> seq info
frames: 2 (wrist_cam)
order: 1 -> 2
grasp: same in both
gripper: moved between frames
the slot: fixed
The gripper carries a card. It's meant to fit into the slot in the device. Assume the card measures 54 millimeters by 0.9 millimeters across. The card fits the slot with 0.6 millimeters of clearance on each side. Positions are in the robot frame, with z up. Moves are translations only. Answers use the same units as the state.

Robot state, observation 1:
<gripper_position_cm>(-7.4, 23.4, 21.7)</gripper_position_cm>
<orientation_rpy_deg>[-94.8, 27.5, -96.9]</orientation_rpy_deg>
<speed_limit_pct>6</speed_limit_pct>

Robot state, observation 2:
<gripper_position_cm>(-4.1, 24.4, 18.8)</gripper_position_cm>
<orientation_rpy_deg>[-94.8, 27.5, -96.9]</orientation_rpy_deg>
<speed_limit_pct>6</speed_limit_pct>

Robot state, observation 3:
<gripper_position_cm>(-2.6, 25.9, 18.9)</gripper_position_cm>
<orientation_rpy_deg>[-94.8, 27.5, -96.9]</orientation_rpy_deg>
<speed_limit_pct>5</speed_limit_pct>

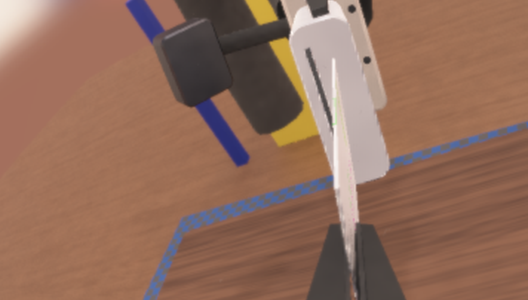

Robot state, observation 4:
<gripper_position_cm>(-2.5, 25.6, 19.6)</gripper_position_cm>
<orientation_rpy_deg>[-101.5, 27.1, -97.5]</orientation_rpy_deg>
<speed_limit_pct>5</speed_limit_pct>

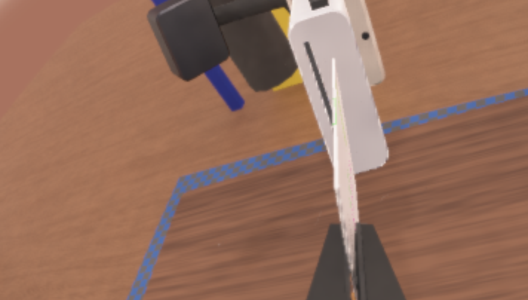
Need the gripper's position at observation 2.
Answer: (-4.1, 24.4, 18.8)
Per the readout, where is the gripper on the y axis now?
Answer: 25.6 cm
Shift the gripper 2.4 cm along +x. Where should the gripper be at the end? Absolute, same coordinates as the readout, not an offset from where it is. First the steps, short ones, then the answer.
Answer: Now at (-2.5, 25.6, 19.6)
Move by (2.4, 0.0, 0.0)
x: -2.5 + 2.4 = -0.1
y: 25.6 + 0.0 = 25.6
z: 19.6 + 0.0 = 19.6
So: (-0.1, 25.6, 19.6)
